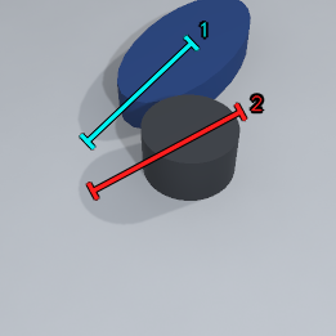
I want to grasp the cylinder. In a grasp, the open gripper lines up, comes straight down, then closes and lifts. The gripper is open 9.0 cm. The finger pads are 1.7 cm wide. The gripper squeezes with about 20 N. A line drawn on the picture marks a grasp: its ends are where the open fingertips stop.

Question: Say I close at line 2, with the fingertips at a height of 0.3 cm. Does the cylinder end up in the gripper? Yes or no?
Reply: Yes
